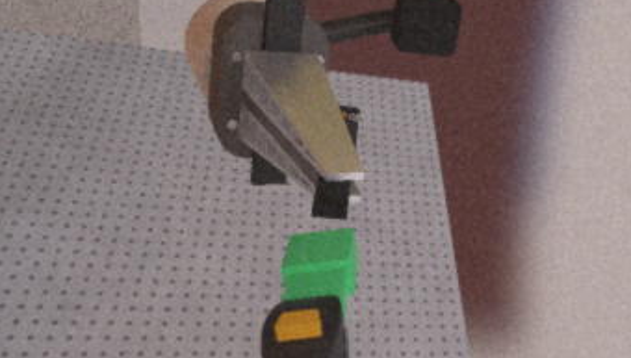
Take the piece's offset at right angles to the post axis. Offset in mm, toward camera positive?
3.8 mm

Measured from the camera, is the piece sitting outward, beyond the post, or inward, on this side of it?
Inward

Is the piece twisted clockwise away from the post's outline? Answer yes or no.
No

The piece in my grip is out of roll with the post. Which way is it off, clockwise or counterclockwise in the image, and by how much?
Counterclockwise, by 14°.

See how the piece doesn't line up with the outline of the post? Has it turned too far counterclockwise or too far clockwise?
counterclockwise
